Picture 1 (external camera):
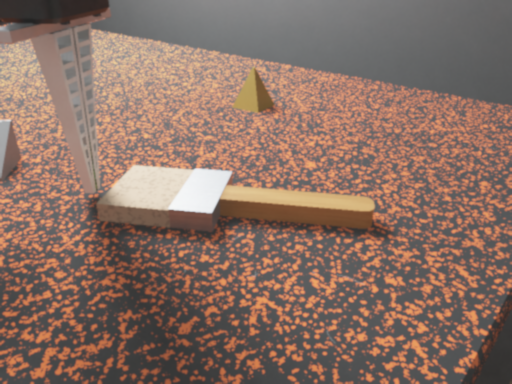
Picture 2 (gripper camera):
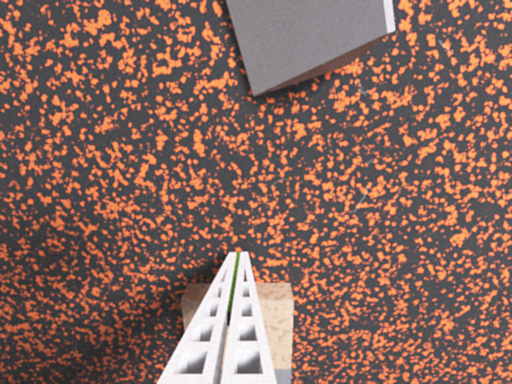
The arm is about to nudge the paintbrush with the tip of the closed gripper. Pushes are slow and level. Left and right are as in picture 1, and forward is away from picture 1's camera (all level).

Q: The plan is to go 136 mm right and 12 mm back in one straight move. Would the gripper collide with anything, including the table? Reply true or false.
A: true
